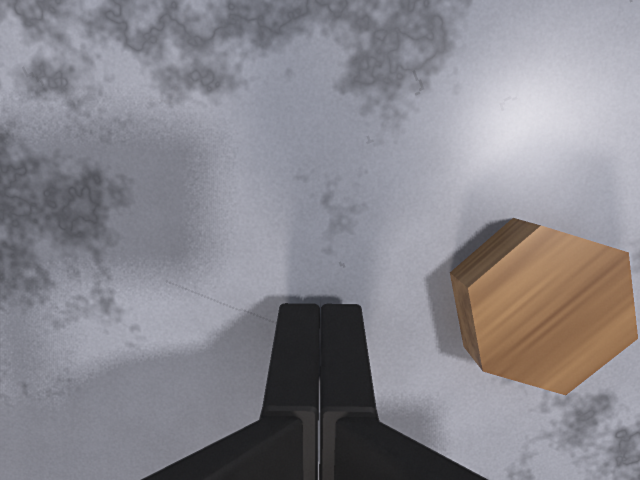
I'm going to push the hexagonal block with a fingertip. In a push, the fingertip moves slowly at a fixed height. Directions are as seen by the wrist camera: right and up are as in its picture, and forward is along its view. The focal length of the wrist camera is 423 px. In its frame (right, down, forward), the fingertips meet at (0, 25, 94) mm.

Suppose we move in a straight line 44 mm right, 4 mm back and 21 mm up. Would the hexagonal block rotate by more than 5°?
Yes.
